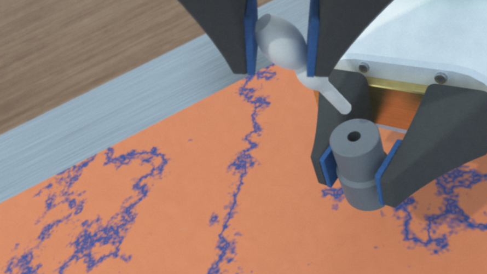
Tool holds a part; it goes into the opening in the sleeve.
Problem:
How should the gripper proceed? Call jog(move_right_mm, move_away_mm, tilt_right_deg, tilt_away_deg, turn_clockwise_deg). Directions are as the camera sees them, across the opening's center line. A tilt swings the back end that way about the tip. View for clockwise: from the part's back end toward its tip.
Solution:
jog(-0.2, -2.1, 20, 2, 0)
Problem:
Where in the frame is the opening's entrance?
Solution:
(353, 136)
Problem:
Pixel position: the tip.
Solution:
(346, 109)
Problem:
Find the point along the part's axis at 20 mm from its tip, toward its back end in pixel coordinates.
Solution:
(314, 77)
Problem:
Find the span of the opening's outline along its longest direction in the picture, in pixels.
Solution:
14
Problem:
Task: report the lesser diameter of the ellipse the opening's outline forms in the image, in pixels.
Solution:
10
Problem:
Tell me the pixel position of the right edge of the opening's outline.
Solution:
(360, 134)
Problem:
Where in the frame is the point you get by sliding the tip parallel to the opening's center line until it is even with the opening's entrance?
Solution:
(353, 132)
